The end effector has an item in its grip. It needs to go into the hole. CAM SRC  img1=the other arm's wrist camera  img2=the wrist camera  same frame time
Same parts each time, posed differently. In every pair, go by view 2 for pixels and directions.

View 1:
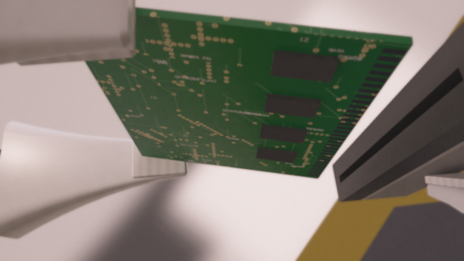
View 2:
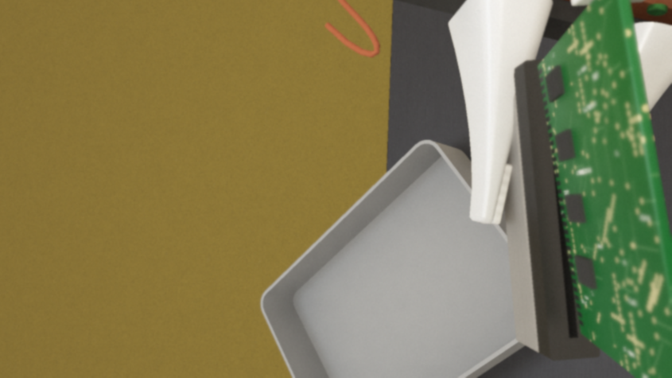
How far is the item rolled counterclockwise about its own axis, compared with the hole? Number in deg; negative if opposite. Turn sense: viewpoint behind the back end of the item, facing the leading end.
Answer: 4

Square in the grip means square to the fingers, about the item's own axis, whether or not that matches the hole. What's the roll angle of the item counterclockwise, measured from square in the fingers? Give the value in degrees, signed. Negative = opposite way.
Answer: 4

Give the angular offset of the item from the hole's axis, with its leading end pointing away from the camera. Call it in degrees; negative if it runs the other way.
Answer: 13
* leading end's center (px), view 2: x=562, y=196

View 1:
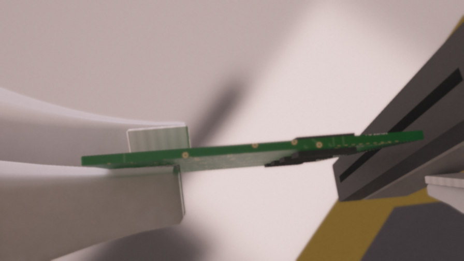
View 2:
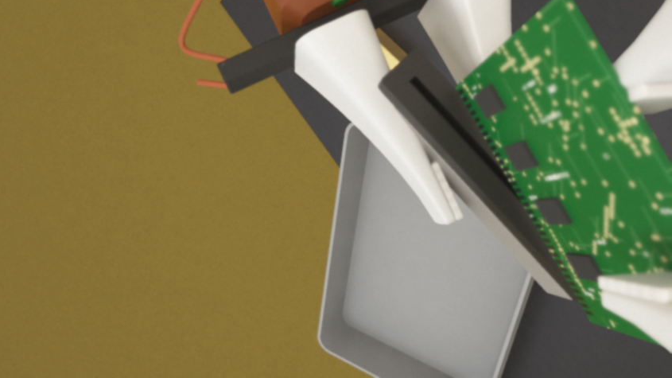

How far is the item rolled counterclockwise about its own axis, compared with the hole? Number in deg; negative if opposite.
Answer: -14

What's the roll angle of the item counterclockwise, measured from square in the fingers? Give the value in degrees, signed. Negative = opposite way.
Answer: 25

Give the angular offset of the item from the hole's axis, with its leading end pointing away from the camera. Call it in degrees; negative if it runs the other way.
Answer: 1
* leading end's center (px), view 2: x=524, y=201

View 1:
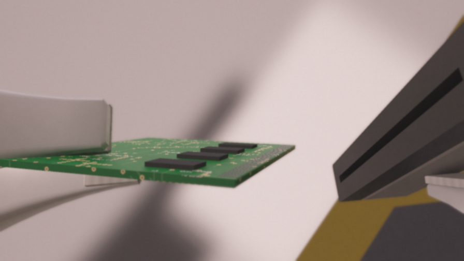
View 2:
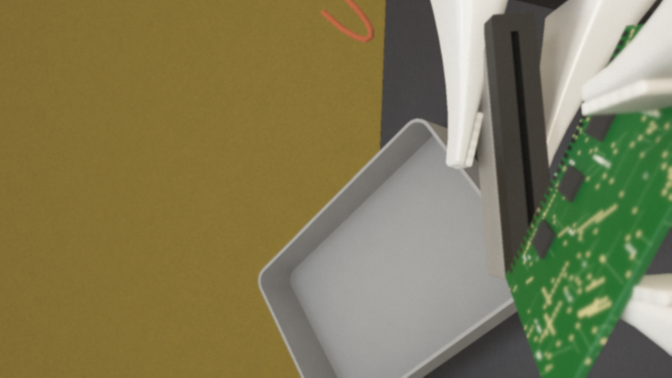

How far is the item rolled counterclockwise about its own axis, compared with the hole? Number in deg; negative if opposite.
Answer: -24

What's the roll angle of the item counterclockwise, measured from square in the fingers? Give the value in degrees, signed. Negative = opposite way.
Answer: -26

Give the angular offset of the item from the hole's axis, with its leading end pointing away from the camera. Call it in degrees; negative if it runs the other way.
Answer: 17
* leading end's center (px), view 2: x=564, y=160
